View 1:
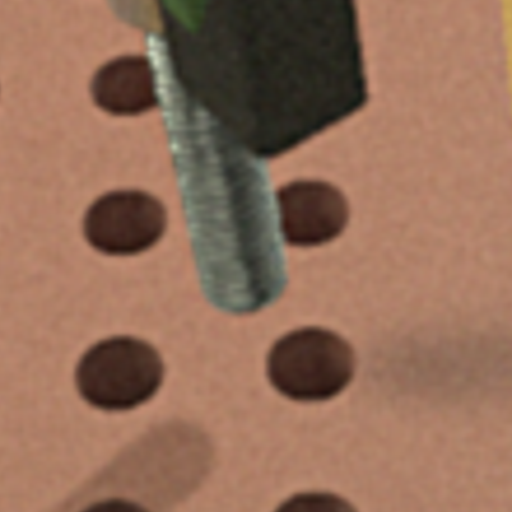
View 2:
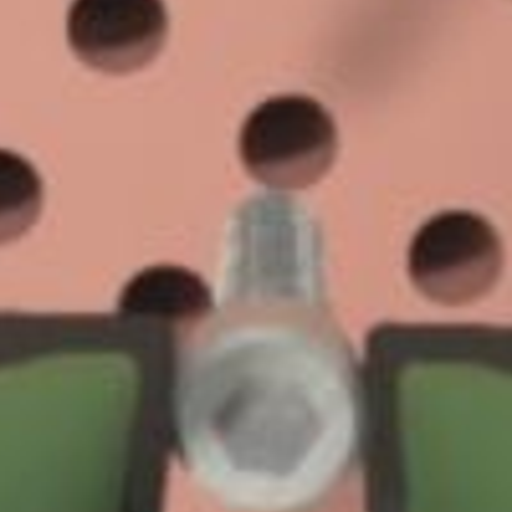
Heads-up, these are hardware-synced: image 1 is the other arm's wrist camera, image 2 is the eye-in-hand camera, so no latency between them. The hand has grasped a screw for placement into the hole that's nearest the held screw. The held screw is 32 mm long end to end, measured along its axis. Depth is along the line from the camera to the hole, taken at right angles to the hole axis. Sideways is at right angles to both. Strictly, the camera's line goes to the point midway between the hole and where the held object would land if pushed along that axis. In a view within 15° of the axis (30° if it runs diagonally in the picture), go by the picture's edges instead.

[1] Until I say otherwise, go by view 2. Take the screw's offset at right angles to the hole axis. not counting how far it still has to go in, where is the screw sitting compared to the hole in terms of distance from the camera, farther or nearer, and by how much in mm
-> farther, 2.0 mm
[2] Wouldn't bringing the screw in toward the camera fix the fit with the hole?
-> Yes
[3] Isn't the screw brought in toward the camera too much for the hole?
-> No
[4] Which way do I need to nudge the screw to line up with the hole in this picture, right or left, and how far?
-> Right, 3.2 mm
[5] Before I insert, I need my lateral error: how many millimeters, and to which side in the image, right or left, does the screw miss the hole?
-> 3.2 mm, left
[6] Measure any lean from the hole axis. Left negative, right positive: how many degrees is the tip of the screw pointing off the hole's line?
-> 6.0°
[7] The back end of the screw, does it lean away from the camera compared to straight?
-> No
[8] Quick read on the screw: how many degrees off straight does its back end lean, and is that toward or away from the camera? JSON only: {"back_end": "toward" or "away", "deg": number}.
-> {"back_end": "toward", "deg": 3.5}
